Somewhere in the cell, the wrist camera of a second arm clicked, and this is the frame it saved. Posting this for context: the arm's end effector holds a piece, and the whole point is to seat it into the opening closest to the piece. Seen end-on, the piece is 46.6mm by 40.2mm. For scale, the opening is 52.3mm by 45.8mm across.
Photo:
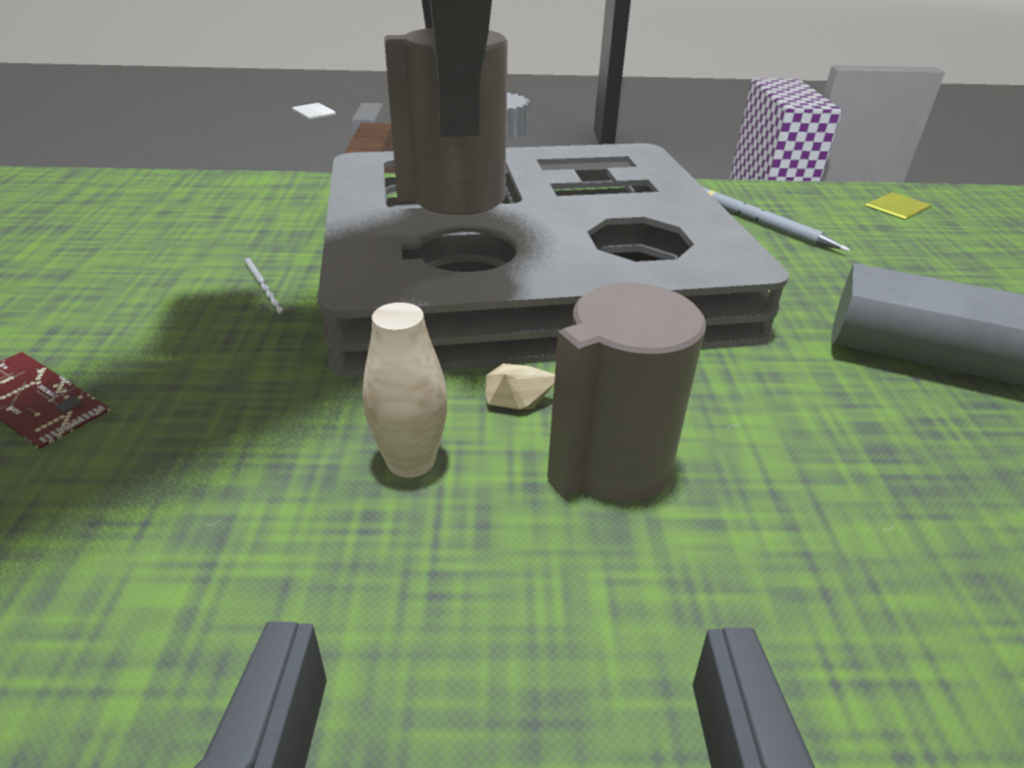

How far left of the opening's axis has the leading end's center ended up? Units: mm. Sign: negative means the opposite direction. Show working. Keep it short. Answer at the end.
Leading end at [458, 197], opening at [466, 247]
Gap along the axis ≈ 23.8 mm
Pushed straight in, it lands at [460, 247]
Its miss has a component of 6.4 px left
Scale that way ≈ 2.2 px/mm
Offset = 6.4 / 2.2 = 2.9 mm
So: 2.9

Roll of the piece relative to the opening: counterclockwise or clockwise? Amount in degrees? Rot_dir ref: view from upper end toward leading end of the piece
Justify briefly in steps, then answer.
Across its leading end, its midline runs from [407, 199] to [509, 195]
Matched to the opening, that would run from [407, 199] to [509, 195]
So it's rolled about 0°
So: 0°

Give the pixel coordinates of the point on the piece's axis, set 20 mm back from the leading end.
[457, 151]

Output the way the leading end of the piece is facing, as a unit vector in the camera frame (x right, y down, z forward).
[-0.02, 0.79, 0.61]

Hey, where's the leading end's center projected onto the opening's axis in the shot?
[465, 196]
